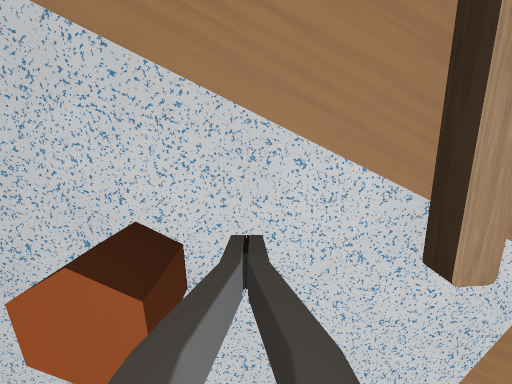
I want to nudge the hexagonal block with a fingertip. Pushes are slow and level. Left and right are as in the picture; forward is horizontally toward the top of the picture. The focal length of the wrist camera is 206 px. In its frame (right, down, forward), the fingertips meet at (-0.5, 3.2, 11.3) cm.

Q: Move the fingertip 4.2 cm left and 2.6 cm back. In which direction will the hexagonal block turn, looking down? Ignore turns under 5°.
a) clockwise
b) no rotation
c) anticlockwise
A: a

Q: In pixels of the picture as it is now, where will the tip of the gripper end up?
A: (175, 292)

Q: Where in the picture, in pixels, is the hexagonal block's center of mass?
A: (118, 294)

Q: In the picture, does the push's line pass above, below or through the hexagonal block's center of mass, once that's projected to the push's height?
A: Below it
